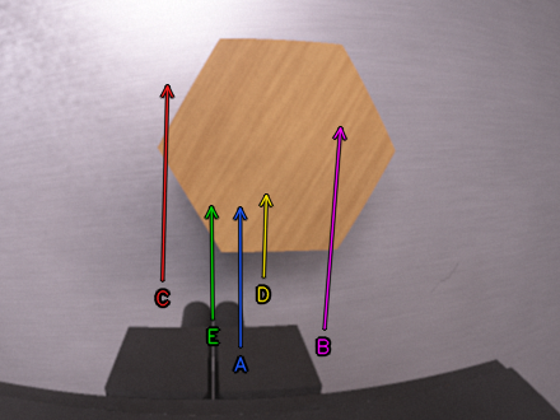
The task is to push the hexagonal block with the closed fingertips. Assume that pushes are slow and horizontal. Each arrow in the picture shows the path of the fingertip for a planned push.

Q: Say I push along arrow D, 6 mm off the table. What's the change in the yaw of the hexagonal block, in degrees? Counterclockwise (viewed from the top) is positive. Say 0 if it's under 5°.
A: 0
